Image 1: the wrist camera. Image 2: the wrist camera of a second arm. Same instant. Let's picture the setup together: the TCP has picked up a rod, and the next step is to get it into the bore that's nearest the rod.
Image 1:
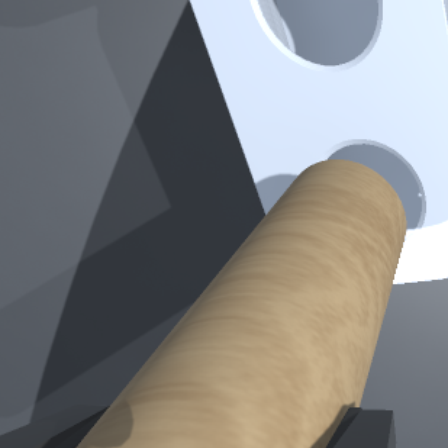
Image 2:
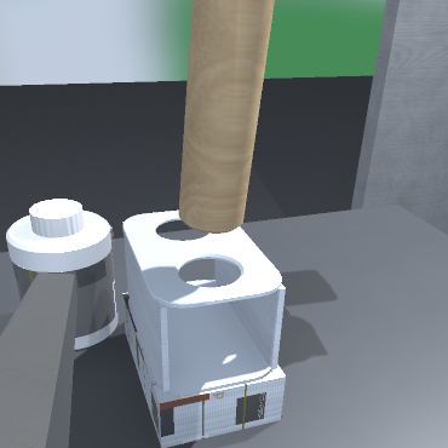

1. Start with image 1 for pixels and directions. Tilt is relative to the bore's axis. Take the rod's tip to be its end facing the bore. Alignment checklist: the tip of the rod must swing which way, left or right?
right
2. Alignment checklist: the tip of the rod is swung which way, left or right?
left
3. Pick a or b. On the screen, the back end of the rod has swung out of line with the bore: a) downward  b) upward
a
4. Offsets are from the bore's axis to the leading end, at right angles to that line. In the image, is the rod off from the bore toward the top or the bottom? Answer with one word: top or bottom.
top
